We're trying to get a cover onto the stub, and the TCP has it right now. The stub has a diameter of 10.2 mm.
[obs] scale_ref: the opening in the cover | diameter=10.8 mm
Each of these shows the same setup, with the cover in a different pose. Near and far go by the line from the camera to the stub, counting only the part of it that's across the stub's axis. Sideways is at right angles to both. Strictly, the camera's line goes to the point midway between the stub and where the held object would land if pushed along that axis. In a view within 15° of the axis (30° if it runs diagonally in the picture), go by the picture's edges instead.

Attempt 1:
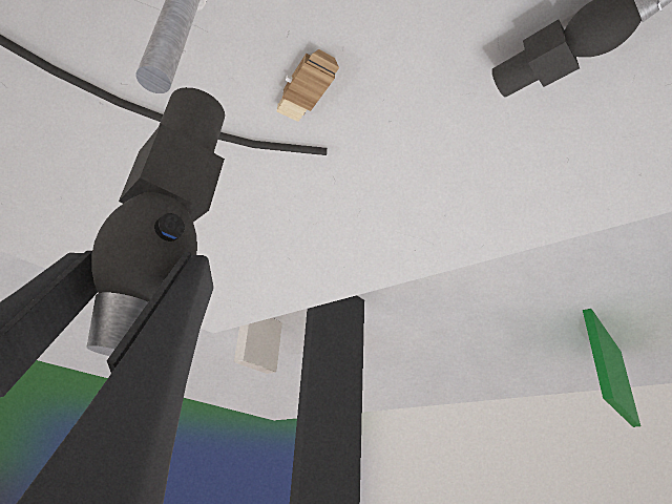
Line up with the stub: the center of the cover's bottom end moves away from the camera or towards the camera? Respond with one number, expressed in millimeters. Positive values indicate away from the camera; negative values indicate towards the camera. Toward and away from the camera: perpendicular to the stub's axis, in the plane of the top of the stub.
-1.4
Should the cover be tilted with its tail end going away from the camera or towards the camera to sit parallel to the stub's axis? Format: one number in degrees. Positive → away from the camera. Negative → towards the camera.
-4.9

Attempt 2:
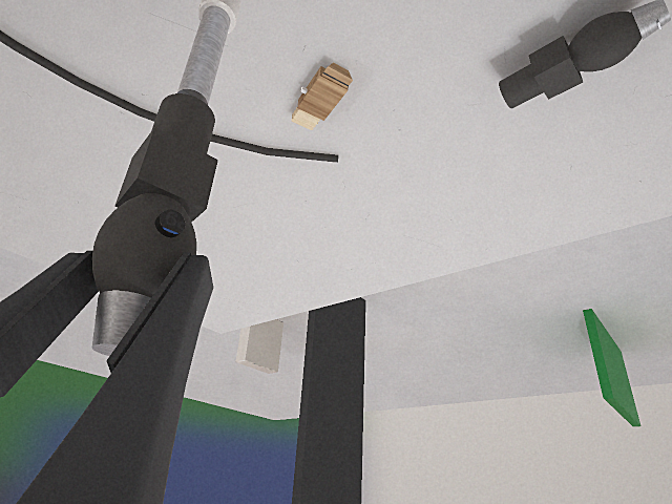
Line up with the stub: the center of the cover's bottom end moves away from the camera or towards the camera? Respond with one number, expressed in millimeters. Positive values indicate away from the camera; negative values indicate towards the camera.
0.0
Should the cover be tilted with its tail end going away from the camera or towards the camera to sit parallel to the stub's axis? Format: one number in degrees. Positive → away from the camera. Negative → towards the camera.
0.0

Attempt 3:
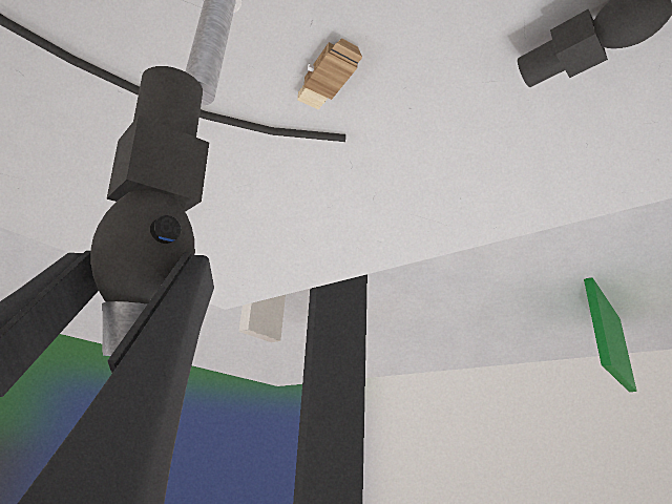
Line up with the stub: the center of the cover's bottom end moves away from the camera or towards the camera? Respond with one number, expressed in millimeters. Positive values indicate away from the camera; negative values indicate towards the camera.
1.6
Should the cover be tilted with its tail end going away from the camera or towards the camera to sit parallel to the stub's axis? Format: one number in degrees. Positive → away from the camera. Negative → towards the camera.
-8.4

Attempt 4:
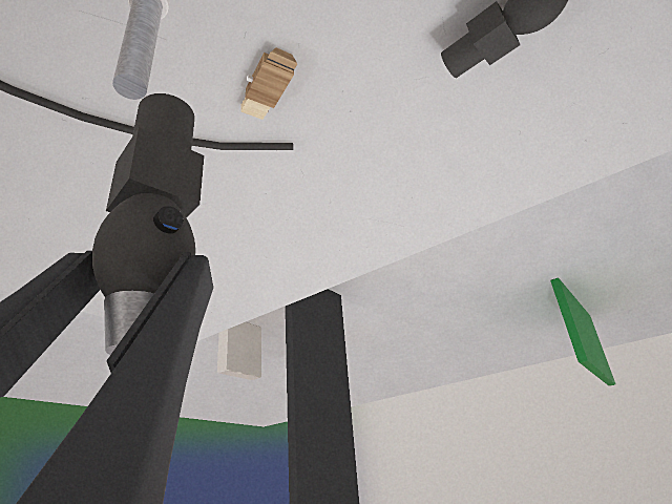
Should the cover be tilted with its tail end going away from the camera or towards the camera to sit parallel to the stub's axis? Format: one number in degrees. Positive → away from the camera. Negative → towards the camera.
0.0

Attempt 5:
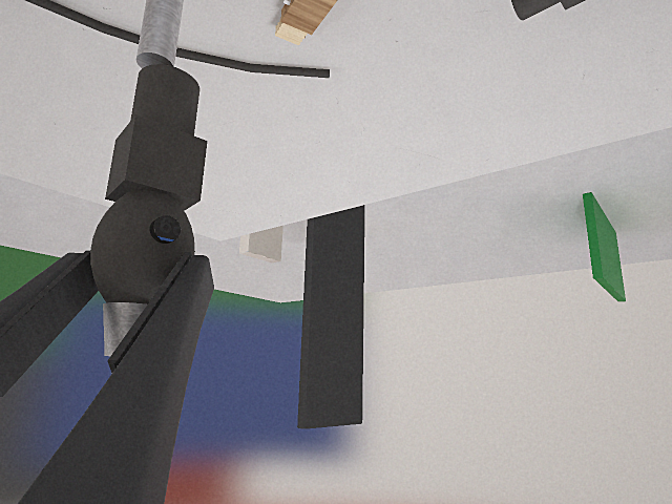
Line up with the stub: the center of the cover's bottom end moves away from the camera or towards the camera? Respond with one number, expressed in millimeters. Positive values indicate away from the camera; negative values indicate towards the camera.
-2.2
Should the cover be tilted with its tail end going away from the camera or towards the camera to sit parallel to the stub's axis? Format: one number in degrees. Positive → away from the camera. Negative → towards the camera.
0.0

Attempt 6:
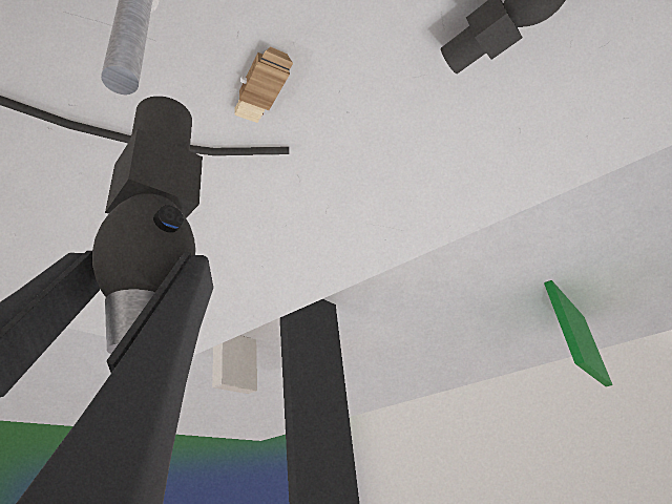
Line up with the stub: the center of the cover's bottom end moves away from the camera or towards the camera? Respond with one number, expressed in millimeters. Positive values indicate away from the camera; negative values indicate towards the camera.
-9.3
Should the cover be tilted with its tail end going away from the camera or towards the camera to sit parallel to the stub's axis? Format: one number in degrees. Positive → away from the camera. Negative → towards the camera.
-0.4

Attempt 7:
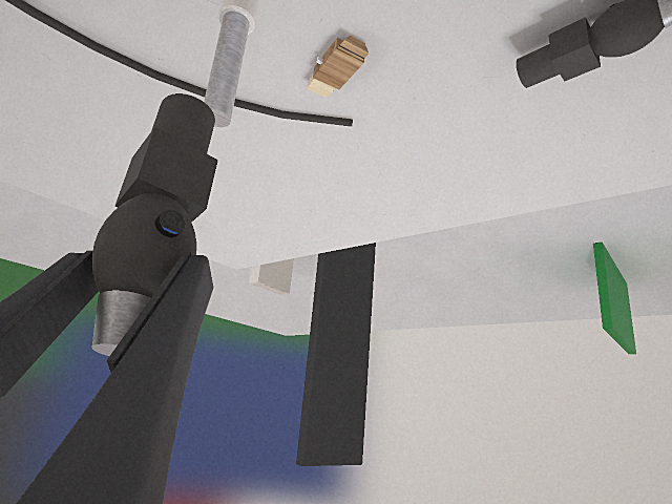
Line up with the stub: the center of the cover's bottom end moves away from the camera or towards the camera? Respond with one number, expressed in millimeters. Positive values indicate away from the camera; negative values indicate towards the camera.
9.2
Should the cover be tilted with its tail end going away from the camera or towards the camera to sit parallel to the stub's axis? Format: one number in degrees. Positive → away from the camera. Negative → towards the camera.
9.8
